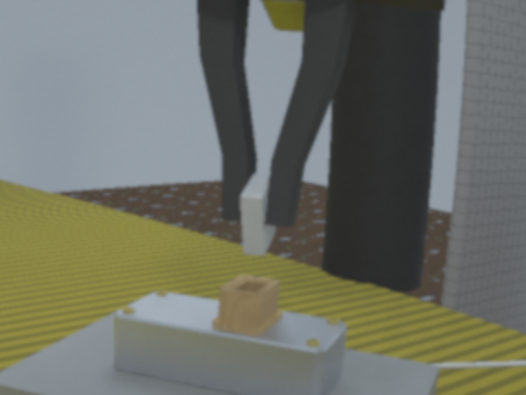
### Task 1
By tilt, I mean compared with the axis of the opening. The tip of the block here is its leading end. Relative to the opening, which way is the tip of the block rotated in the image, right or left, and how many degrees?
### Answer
Right, 5 degrees

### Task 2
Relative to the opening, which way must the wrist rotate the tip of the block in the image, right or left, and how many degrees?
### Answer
Left, 5 degrees

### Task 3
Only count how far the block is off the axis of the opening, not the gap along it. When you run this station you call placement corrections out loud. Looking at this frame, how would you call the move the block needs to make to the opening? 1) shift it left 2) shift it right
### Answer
1

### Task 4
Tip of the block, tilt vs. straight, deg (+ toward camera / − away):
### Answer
-20°
